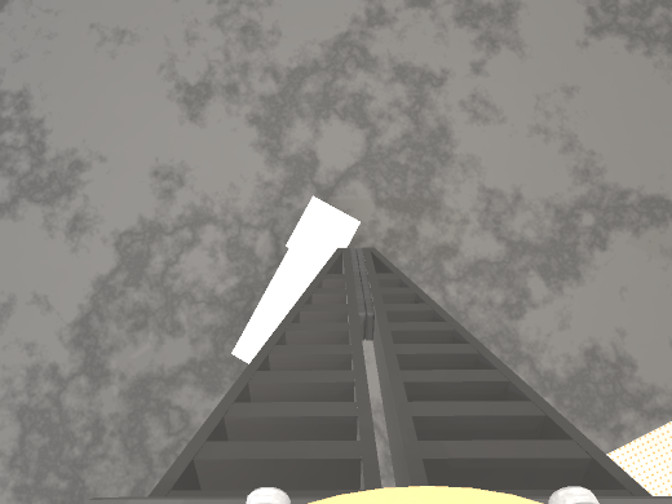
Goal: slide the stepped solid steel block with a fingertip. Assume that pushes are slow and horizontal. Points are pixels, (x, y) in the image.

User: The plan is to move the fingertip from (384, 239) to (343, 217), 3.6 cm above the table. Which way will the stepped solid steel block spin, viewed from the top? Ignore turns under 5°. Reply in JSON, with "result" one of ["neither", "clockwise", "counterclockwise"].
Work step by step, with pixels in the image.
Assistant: In the image, it goes mostly left.
The center of mass is at (310, 255).
The push's line passes above the center of mass.
Pushing left, above the center of mass, turns it counterclockwise.
Answer: {"result": "counterclockwise"}
